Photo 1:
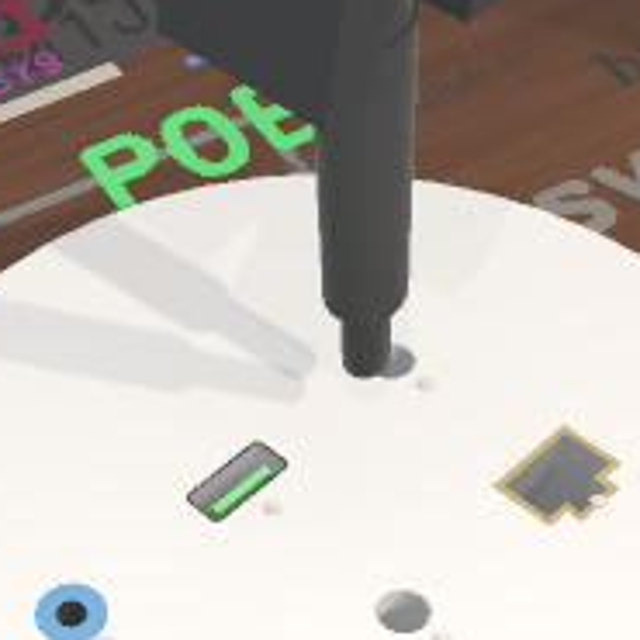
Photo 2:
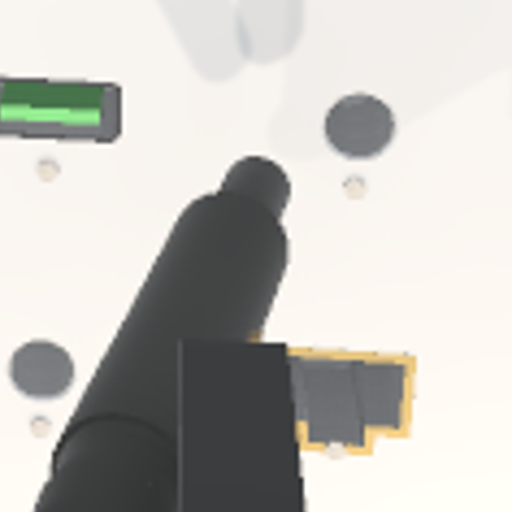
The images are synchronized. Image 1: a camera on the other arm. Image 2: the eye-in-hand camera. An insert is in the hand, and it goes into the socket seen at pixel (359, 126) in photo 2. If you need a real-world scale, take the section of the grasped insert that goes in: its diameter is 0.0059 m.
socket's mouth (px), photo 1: (389, 358)
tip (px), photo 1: (365, 359)
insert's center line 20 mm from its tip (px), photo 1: (364, 249)
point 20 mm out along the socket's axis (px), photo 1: (417, 235)
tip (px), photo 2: (258, 185)
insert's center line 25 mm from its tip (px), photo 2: (202, 308)
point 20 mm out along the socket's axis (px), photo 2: (382, 219)
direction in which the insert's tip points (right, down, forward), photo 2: [0.33, -0.24, 0.91]
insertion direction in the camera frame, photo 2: [0.12, -0.27, 0.96]
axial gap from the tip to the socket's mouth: 8.8 mm
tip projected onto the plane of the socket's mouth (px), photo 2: (254, 147)
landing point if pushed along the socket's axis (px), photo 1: (355, 409)
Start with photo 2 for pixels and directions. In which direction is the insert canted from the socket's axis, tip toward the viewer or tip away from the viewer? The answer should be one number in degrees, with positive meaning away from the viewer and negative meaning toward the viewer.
3
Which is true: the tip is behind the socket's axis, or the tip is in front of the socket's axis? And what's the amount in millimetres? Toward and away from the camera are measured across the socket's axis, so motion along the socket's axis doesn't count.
0.5 mm behind
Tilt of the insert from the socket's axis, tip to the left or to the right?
right
